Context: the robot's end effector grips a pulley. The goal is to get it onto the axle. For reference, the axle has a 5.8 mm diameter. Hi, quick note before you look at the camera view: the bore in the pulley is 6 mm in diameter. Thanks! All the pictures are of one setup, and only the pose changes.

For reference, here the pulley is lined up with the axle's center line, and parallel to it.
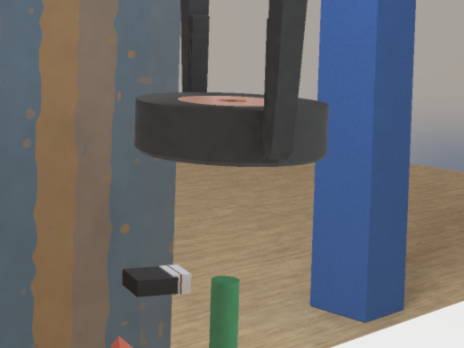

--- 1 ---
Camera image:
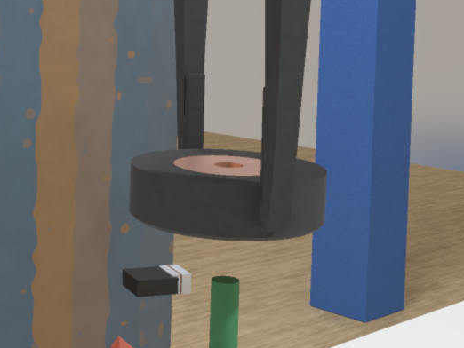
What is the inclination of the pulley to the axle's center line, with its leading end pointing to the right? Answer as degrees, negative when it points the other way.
-1

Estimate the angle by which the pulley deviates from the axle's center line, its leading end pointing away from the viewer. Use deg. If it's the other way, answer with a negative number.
1

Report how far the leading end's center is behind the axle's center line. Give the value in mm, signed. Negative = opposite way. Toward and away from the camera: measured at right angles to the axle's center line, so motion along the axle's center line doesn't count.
-4

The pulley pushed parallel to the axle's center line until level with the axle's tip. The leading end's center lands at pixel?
[223, 284]

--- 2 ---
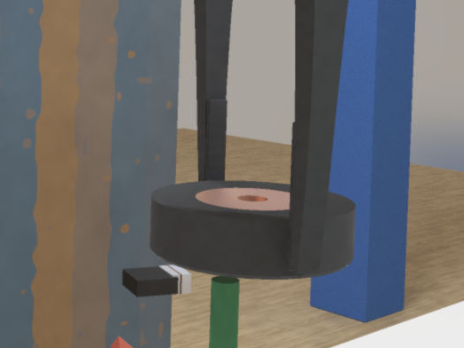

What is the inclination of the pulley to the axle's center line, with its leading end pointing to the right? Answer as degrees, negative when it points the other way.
0

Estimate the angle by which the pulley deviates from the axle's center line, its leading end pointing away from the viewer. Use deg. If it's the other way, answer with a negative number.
0

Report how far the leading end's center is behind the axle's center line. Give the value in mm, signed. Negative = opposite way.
-11

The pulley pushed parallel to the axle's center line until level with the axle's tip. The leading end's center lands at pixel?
[248, 296]

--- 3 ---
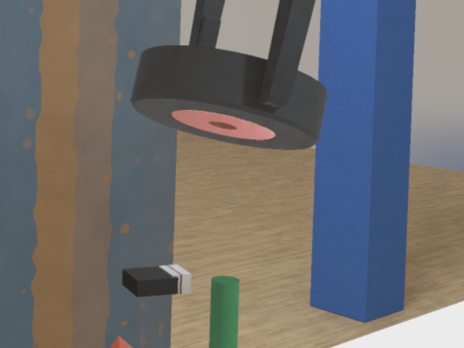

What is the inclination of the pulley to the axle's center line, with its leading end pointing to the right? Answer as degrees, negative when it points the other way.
-10

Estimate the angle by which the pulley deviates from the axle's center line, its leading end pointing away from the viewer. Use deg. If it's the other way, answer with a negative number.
-18

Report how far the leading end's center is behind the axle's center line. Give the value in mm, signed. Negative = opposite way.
0

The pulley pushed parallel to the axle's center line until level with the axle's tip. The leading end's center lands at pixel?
[217, 279]

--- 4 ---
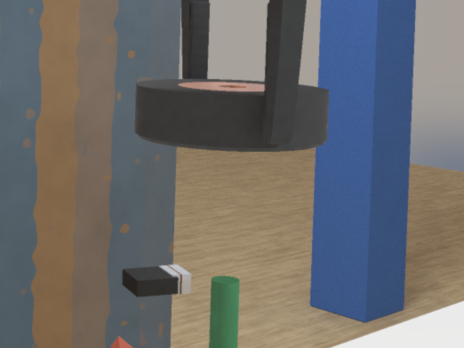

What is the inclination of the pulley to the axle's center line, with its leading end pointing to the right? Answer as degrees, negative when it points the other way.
0

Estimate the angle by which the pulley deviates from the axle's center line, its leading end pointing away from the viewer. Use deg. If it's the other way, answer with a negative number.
0

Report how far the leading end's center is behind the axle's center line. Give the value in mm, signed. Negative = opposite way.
0

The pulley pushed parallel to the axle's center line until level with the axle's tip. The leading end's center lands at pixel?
[225, 279]

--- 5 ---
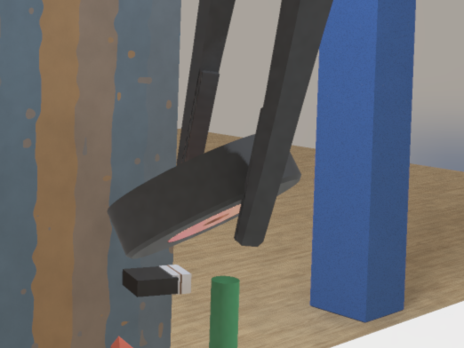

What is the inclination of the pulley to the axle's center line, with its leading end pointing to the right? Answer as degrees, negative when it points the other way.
27

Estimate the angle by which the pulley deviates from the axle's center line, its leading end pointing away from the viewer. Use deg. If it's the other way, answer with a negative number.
-17

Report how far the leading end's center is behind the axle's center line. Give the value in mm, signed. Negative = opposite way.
-2

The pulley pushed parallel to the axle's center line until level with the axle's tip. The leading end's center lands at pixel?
[213, 281]

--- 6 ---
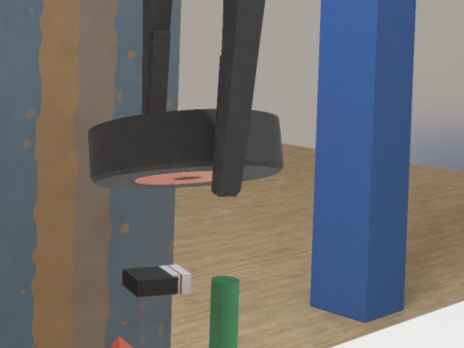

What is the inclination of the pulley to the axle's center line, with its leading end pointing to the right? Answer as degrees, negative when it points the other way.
6

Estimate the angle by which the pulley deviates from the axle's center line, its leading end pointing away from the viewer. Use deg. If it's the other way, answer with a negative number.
-16

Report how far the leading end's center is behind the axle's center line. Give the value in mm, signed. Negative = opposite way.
-3

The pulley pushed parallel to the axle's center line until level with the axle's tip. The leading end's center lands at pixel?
[183, 281]

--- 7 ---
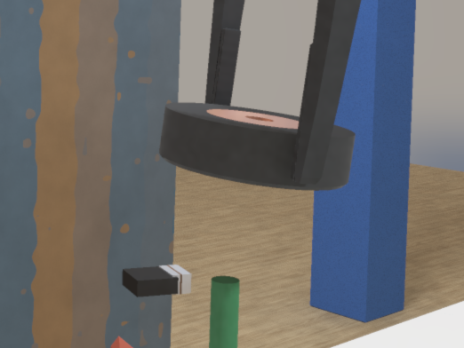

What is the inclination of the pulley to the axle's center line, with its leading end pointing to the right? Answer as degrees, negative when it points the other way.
-6

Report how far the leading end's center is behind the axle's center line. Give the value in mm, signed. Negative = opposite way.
2

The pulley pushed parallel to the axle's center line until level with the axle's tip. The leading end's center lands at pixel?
[248, 277]
